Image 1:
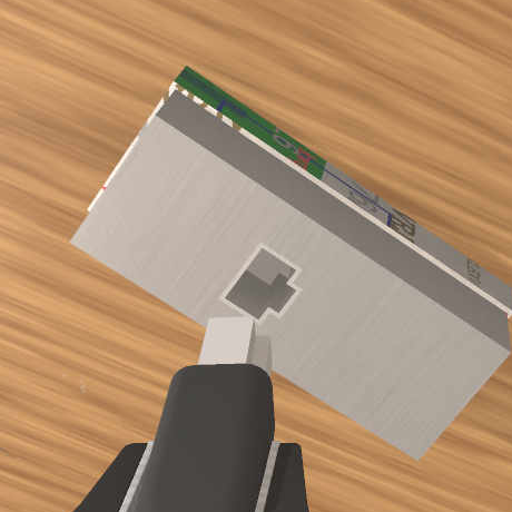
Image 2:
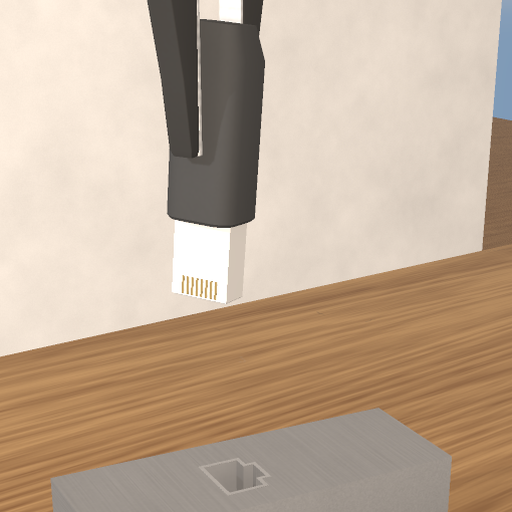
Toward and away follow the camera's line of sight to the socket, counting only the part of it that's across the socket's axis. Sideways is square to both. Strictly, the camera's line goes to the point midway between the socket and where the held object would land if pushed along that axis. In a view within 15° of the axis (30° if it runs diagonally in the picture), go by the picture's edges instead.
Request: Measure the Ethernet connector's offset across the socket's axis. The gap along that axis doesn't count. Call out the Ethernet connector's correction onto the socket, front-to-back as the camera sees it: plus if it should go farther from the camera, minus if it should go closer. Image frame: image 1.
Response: +6 mm
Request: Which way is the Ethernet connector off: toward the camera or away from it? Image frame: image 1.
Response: Toward the camera, 6 mm.
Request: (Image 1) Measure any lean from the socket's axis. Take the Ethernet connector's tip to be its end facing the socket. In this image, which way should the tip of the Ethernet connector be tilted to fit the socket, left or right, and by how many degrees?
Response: Right, 4 degrees
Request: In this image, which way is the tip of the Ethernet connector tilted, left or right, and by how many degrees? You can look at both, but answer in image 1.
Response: Left, 4 degrees
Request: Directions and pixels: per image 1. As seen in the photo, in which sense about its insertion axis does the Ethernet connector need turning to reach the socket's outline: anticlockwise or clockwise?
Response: clockwise
